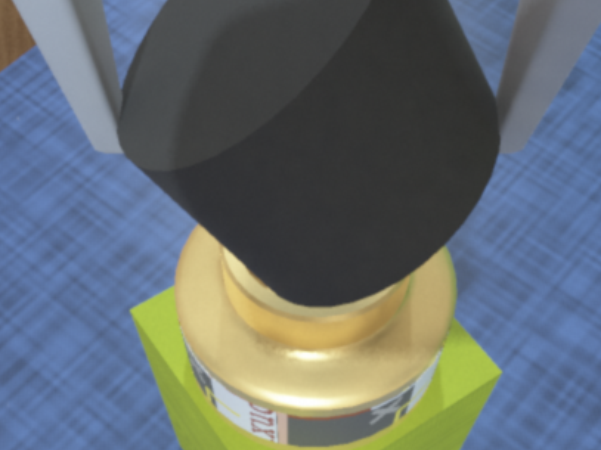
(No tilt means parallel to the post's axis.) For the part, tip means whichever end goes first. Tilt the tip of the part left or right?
Left
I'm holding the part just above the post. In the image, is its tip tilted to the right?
Yes
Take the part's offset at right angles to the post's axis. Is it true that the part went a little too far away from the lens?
No
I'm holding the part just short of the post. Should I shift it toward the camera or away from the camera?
I should shift it away from the camera.
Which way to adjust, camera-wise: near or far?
Far.
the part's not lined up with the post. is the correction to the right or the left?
to the left
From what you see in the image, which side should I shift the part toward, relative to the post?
The left
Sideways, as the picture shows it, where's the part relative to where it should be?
Too far right
